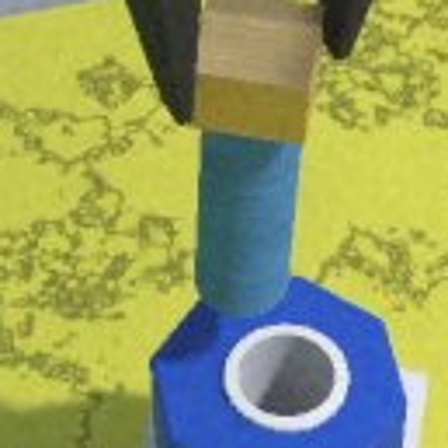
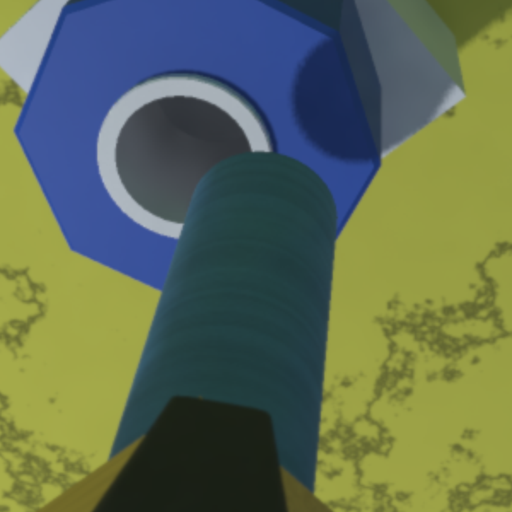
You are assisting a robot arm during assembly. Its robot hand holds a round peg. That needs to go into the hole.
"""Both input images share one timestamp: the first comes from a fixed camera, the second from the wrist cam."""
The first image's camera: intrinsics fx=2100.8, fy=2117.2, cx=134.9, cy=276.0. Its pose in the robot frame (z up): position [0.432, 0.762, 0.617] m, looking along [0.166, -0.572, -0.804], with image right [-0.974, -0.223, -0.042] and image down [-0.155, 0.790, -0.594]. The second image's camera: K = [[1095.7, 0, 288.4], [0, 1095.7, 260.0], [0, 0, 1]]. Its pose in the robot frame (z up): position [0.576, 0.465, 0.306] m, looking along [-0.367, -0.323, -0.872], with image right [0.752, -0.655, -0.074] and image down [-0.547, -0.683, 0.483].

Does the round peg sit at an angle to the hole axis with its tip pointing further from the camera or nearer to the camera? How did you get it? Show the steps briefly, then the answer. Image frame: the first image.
If it were straight, the round peg would be seen about 36° from end-on
It's seen about 38° from end-on
Its tail end leans 38 - 36 = 2° further from the camera, so its tip points nearer to the camera
Final answer: nearer

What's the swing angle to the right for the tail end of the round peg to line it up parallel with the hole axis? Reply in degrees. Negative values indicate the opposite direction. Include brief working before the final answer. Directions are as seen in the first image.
Tip at [240, 283]
50 mm back along its center line: [249, 169]
If it were straight, that would be at [240, 173]
The difference has a component of 8.5 px to the right
At about 3.69 px/mm, that's 8.5 / 3.69 = 2.3 mm
Its tail end leans asin(2.3 / 50) = 3° that way, so its tip points to the left
Final answer: -3

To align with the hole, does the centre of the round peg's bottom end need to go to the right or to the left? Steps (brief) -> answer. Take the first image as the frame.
Tip at [240, 283], hole at [286, 374]
Gap along the axis ≈ 26.1 mm
Pushed straight in, it lands at [241, 335]
Its miss has a component of 45.6 px to the left
Scale that way ≈ 3.36 px/mm
Offset = 45.6 / 3.36 = 13.6 mm
Final answer: right

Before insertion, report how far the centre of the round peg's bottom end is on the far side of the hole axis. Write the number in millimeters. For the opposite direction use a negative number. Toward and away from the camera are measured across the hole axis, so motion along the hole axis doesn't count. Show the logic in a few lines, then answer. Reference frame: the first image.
The first image: tip at [240, 283], hole at [286, 374]
The second image: tip at [264, 212], hole at [184, 161]
Let g be the gap along the axis, d the offset away from the first image's camera, and s the offset to the right in the first image
s ≈ -13.6 mm
In the first image it looks 25.8 mm out along the axis: 0.56 g + 0.83 d + 0.02 s = 25.8
In the second image it looks 17.1 mm across the axis (right is positive): 0.96 d - 0.29 s = 17.1
Solving: g = 26.2 mm, d = 13.7 mm
Final answer: 13.7
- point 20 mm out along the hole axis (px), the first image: [287, 335]
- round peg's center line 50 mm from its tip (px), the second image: [231, 380]
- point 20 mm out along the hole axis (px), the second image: [167, 204]
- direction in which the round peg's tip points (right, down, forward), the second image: [0.08, -0.53, 0.84]
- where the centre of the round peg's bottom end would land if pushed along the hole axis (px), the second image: [276, 156]
